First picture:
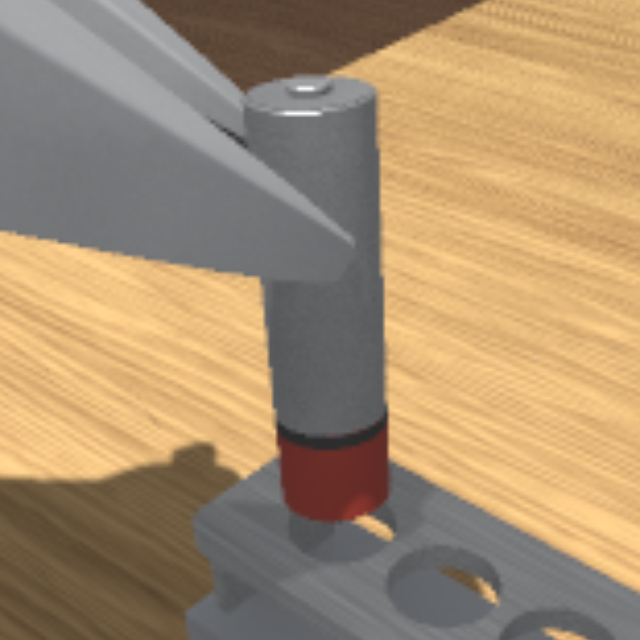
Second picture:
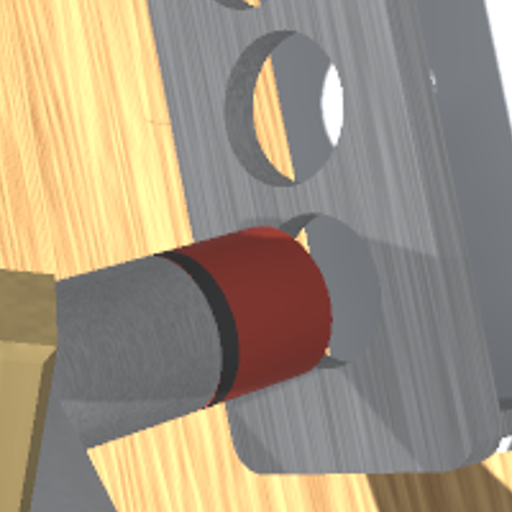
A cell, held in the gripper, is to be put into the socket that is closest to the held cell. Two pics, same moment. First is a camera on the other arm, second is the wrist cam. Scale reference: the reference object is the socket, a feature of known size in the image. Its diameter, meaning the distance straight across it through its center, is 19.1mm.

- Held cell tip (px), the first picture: [336, 492]
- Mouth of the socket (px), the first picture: [341, 525]
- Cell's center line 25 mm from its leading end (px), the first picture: [327, 359]
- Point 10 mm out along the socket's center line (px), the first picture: [340, 481]
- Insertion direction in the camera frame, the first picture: [0.03, 0.72, 0.70]
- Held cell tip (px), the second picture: [275, 301]
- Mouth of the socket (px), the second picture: [316, 291]
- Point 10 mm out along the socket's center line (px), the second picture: [256, 301]
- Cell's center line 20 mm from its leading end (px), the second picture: [140, 342]
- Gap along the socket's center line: 7.8 mm
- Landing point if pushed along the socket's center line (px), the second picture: [321, 293]
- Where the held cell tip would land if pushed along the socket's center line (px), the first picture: [337, 526]
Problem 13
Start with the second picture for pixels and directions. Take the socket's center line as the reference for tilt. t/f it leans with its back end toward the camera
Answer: false
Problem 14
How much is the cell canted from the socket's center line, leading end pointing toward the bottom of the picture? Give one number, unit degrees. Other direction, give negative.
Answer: -5.7
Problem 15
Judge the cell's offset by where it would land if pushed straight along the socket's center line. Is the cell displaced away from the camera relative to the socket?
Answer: No
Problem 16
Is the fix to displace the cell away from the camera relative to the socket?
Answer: Yes
